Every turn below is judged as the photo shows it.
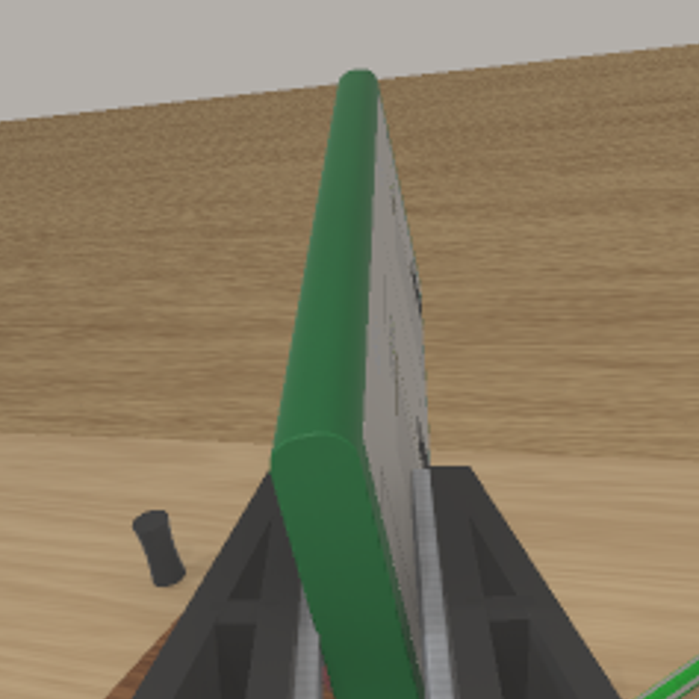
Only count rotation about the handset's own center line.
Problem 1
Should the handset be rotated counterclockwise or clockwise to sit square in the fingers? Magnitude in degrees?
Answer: Clockwise, 11.0°
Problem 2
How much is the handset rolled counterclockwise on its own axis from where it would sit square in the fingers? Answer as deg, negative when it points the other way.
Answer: 11.0
